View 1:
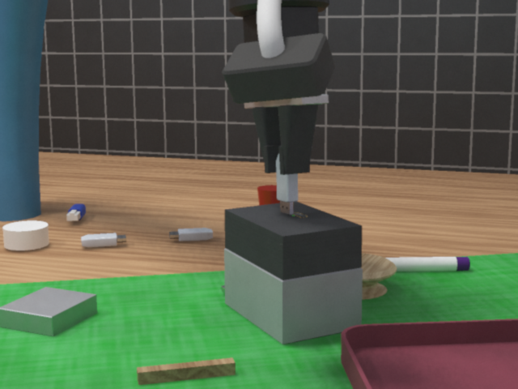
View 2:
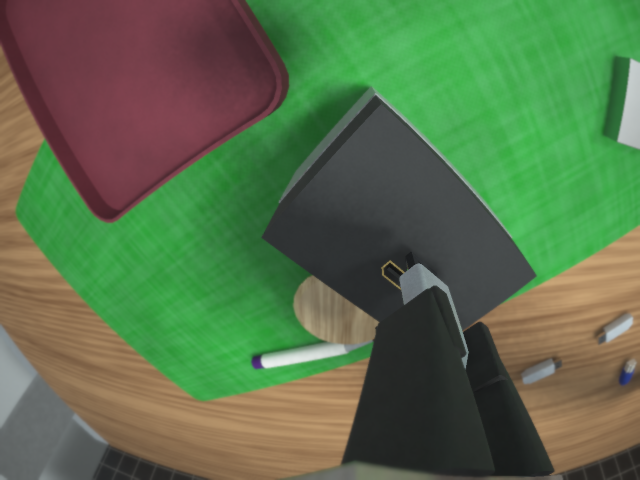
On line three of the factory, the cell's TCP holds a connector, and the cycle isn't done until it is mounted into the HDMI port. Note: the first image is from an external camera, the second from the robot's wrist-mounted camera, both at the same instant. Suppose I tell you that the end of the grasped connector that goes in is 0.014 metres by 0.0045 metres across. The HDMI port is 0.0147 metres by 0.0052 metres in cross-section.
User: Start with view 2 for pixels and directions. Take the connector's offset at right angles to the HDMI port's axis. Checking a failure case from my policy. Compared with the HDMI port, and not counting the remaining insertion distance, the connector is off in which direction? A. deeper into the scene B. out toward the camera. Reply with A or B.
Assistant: B
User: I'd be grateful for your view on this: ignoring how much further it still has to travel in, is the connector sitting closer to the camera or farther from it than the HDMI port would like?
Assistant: closer
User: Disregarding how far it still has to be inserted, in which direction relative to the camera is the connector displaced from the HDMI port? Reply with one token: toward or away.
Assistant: toward
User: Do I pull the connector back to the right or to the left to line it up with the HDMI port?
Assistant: left
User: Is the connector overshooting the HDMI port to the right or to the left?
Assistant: right
